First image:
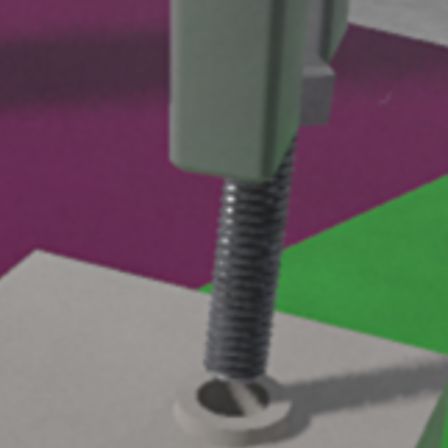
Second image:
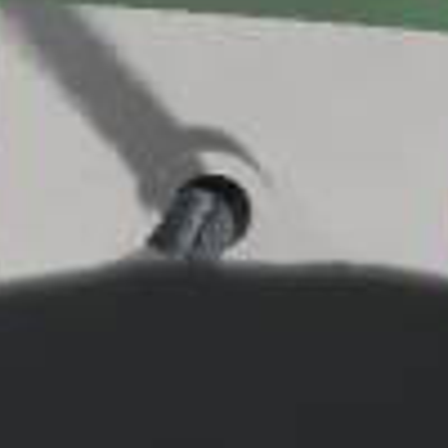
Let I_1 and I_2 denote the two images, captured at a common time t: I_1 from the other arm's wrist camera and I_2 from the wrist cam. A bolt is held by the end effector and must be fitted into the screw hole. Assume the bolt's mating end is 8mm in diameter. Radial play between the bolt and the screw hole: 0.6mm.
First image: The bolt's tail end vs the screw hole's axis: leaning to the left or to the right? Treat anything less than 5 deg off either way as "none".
none
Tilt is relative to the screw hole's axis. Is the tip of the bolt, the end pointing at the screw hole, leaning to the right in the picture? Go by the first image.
No
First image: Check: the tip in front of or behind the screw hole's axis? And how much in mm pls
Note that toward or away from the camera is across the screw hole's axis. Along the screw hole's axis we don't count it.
1.3 mm behind
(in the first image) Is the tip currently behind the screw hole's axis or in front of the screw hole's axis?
Behind
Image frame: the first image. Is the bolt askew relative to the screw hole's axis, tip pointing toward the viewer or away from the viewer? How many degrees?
7 deg toward
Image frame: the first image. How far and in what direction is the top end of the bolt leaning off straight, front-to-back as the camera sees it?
7° away from the camera
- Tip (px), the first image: (234, 370)
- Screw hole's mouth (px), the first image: (233, 396)
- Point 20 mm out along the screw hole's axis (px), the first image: (246, 249)
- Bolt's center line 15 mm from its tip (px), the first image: (249, 254)
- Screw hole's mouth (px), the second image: (212, 212)
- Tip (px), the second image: (200, 223)
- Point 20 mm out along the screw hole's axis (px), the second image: (204, 266)
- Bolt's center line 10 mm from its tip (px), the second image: (184, 249)
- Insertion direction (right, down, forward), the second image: [0.04, -0.27, 0.96]
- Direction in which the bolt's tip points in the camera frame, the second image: [0.16, -0.27, 0.95]
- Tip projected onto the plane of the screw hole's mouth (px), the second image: (201, 215)
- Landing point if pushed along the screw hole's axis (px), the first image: (233, 391)
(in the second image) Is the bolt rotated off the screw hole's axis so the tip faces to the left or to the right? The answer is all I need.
Right
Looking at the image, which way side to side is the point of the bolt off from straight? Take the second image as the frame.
Right
